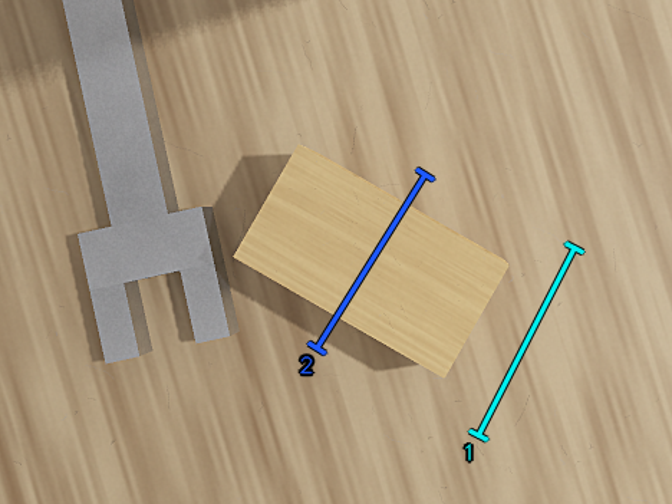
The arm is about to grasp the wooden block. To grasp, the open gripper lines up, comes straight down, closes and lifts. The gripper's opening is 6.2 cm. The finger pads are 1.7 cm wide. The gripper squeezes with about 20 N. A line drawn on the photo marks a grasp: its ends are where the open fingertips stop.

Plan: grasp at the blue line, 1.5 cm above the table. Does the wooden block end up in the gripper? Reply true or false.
true
